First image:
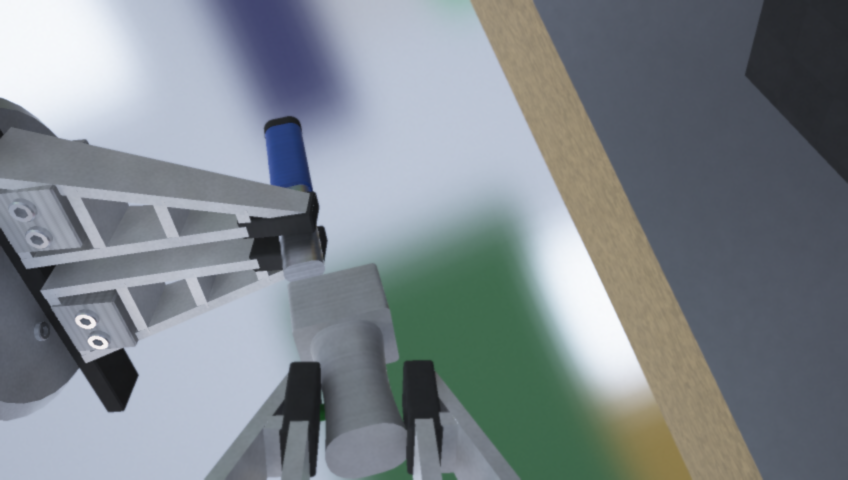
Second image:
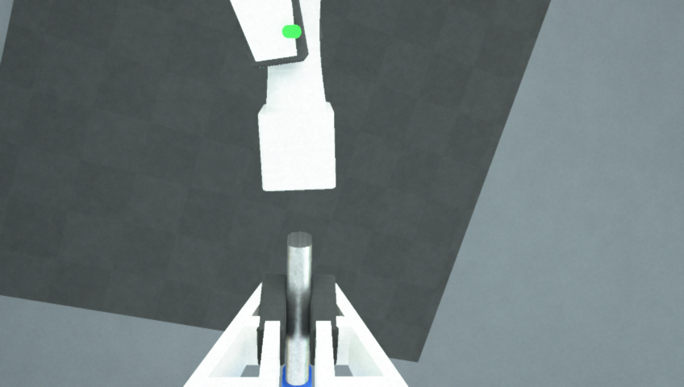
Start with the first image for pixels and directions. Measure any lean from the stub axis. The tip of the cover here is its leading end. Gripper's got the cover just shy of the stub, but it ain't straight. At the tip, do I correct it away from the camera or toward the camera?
Toward
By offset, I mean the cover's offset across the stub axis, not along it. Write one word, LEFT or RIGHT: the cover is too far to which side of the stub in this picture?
RIGHT
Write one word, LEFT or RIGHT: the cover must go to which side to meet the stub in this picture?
LEFT
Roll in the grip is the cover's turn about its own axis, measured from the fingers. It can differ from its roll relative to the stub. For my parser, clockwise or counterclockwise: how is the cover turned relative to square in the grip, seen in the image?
counterclockwise
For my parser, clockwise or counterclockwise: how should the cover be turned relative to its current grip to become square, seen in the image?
clockwise
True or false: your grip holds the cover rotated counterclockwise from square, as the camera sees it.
True
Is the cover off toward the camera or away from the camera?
toward the camera
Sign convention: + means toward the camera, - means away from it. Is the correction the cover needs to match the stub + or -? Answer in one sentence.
The correction is -.
